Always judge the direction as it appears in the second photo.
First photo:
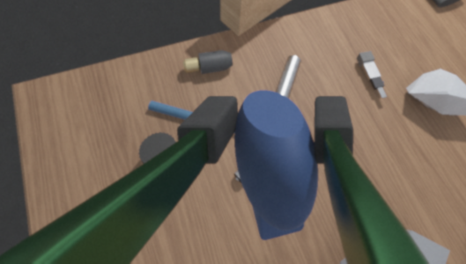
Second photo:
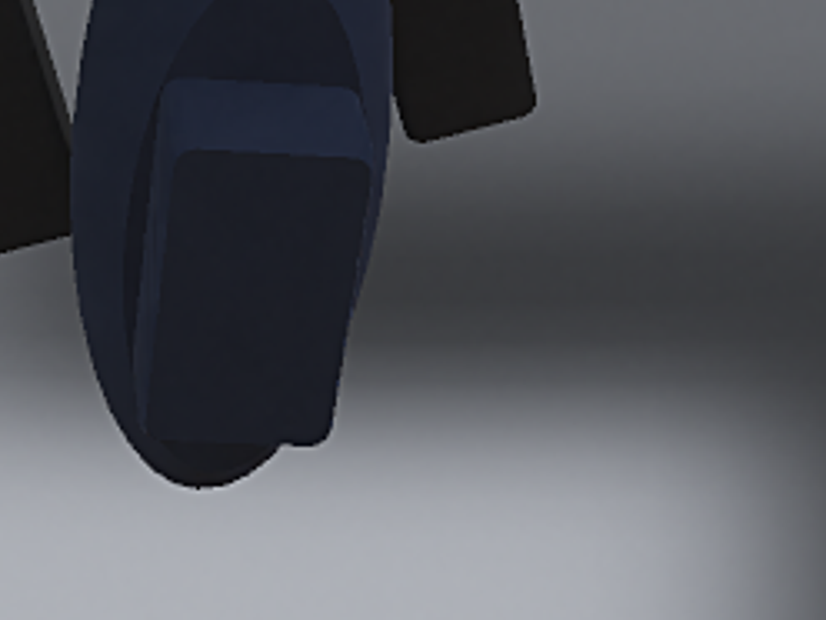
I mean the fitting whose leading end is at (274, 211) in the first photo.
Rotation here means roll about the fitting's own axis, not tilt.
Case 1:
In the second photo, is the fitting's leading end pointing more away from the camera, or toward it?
toward

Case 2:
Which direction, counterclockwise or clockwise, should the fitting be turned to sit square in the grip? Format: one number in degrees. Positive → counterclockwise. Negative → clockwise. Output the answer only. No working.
20.2

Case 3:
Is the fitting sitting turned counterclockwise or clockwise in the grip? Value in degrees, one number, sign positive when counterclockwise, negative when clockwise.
-20.2
